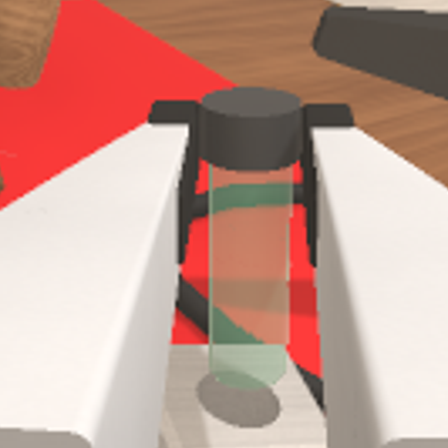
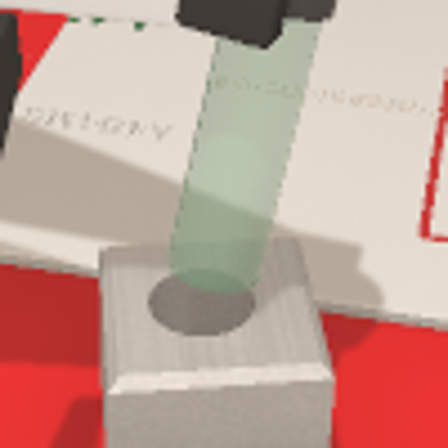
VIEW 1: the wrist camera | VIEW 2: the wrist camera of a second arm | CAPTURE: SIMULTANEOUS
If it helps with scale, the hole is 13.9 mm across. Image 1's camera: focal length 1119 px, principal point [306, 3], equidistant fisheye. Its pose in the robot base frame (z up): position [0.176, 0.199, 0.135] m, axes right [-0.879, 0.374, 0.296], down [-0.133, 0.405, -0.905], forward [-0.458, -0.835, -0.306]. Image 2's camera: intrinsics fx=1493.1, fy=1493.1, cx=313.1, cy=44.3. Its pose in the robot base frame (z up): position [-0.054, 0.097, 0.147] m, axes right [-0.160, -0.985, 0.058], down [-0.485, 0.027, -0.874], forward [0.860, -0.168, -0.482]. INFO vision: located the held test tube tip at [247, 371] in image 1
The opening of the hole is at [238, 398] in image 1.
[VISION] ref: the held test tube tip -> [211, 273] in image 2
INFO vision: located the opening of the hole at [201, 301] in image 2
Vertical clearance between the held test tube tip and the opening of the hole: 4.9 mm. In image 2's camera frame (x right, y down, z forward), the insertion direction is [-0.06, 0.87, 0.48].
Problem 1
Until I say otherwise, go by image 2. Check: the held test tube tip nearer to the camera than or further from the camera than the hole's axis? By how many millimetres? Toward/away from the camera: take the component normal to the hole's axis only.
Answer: nearer, 0.4 mm
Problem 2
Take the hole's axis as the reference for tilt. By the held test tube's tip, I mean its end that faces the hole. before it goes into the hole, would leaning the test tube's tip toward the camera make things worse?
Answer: yes
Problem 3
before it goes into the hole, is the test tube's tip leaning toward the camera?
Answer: yes
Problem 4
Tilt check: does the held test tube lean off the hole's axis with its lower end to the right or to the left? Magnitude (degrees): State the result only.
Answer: left, 11°
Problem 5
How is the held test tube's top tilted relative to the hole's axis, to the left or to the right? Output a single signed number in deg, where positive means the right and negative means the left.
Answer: 11
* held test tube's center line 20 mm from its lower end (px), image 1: [249, 259]
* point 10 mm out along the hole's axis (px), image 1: [255, 352]
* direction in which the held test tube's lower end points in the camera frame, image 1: [-0.03, 0.98, 0.21]
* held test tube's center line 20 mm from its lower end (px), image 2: [245, 130]
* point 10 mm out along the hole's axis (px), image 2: [203, 239]
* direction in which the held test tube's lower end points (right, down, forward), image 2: [-0.23, 0.94, 0.25]
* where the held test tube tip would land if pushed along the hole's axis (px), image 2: [210, 304]
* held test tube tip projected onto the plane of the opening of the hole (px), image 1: [239, 394]
